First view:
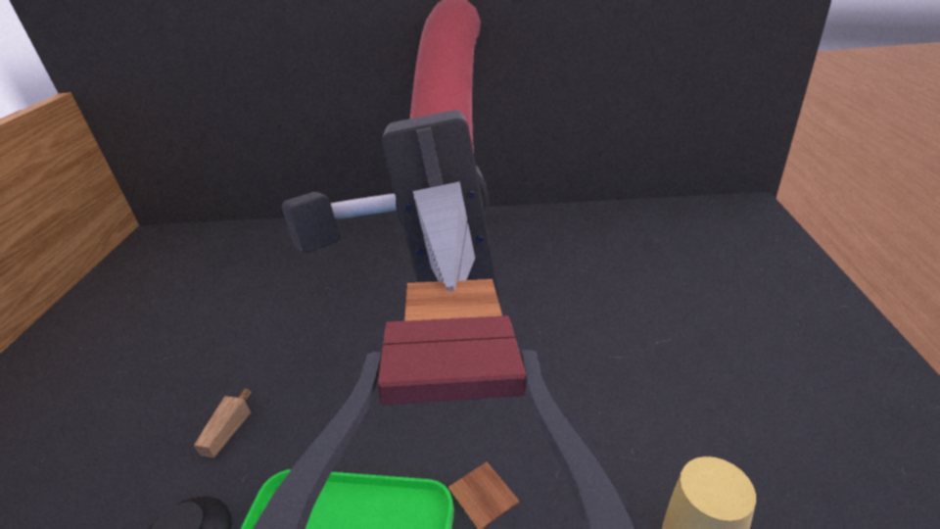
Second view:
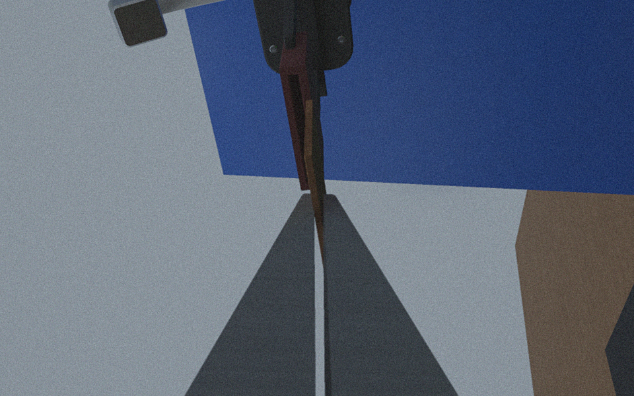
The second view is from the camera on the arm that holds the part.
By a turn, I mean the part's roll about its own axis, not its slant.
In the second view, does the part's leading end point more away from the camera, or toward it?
away

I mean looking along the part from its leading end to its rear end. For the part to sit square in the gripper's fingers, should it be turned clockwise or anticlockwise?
anticlockwise

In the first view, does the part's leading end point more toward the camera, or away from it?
toward

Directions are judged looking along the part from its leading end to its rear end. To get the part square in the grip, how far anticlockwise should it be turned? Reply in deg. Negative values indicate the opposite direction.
10

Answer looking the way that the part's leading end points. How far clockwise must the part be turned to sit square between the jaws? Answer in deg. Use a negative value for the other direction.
10

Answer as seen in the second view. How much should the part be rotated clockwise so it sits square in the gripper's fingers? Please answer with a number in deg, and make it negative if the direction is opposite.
10
